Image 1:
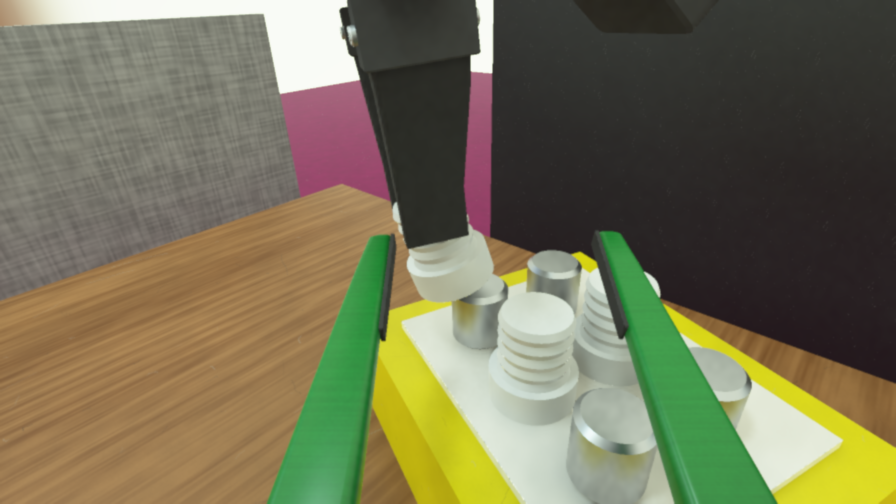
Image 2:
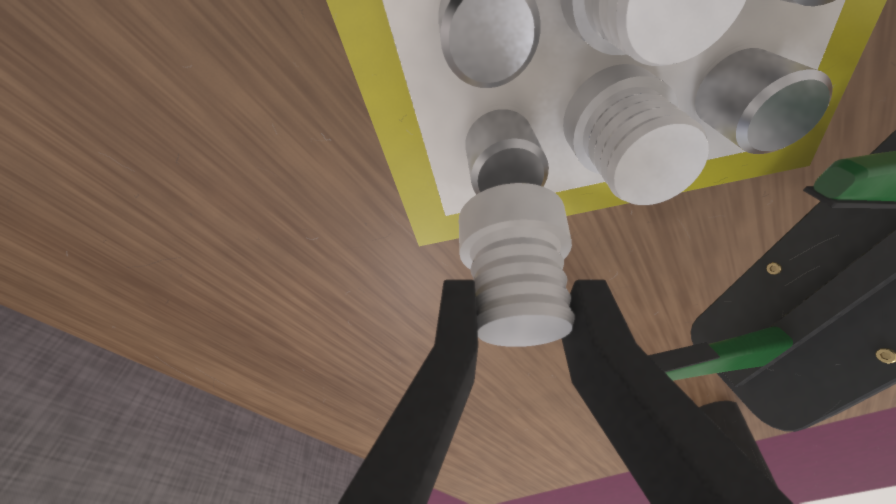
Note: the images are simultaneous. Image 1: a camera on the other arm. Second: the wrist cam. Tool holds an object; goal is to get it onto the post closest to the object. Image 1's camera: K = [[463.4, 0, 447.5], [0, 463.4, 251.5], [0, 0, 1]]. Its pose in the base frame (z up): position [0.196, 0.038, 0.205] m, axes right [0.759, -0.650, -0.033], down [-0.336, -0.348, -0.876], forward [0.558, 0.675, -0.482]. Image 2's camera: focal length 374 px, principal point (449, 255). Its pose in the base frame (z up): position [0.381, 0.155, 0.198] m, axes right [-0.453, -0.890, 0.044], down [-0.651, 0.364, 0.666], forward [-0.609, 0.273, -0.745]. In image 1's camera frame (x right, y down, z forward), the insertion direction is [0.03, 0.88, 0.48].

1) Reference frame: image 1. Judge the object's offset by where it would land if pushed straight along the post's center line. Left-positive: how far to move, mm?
-10.4 mm
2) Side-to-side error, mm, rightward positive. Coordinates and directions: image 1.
-10.4 mm
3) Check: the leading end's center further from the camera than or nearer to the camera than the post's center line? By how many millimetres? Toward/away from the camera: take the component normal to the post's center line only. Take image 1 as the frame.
3.0 mm nearer
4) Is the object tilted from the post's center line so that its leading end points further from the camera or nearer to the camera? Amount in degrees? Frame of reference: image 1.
3° further
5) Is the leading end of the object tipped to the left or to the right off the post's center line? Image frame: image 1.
Right
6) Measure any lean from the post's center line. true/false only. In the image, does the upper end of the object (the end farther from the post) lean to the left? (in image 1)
true
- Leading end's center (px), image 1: (455, 276)
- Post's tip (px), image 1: (479, 284)
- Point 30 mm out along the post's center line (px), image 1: (479, 222)
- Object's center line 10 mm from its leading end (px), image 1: (447, 257)
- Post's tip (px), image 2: (510, 178)
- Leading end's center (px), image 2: (510, 217)
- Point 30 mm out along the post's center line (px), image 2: (529, 238)
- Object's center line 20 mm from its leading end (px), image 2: (516, 271)
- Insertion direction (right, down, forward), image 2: [-0.04, -0.67, 0.74]
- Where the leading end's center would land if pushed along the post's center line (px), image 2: (507, 207)
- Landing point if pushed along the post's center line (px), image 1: (455, 288)
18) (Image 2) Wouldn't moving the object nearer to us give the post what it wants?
Yes
